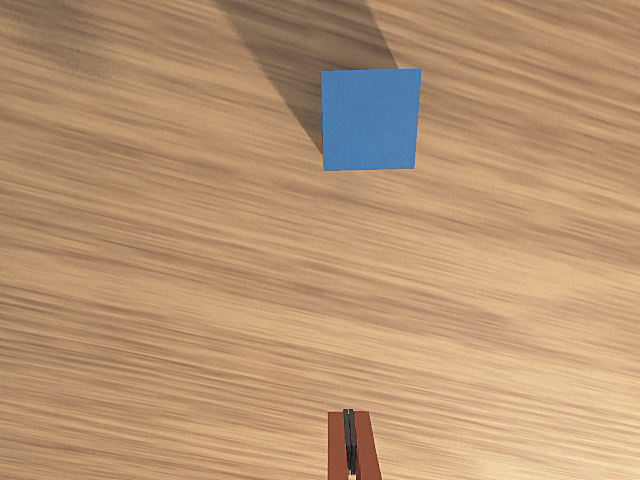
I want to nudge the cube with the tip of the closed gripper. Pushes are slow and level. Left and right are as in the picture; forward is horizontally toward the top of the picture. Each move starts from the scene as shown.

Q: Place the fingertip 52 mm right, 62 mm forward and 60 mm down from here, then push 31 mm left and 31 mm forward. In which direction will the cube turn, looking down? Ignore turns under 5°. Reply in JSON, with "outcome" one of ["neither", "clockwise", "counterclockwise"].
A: {"outcome": "neither"}

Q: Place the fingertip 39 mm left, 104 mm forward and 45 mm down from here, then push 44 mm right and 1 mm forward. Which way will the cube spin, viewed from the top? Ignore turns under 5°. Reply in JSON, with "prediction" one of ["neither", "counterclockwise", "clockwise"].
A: {"prediction": "neither"}

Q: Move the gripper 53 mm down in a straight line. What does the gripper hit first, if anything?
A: Nothing

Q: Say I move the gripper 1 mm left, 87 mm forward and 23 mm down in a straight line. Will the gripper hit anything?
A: No

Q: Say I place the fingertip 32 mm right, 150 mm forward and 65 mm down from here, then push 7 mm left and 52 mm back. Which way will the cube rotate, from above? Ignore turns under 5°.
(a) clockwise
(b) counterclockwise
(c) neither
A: a

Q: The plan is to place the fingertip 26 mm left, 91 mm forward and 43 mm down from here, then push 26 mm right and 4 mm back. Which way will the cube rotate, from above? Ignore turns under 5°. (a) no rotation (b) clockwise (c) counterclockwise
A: c

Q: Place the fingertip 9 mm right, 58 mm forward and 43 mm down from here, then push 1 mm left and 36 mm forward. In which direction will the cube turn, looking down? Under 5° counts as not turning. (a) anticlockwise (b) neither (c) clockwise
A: b

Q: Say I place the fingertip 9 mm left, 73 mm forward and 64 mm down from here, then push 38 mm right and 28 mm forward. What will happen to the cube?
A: It slides, and turns counterclockwise by about 20° (seen from above).

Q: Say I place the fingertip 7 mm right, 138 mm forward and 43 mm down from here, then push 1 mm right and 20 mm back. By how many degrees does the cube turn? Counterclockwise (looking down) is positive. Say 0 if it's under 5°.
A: 0

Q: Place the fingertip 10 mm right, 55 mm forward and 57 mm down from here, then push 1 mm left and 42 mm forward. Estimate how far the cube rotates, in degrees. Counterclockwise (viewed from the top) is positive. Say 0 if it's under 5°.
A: 0
